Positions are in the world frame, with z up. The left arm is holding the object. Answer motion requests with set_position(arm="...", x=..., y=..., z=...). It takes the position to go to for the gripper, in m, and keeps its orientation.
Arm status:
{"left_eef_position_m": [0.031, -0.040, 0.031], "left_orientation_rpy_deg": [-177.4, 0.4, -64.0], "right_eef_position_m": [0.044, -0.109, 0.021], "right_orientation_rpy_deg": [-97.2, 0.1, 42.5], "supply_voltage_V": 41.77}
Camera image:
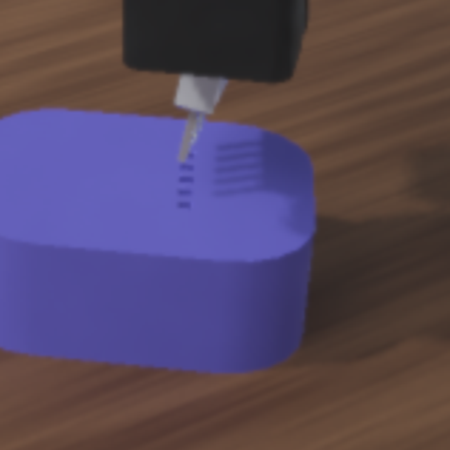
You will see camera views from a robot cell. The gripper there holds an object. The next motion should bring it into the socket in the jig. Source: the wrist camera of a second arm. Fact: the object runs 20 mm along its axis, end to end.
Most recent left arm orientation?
[-177.4, 0.4, -64.0]

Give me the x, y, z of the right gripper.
[0.044, -0.109, 0.021]
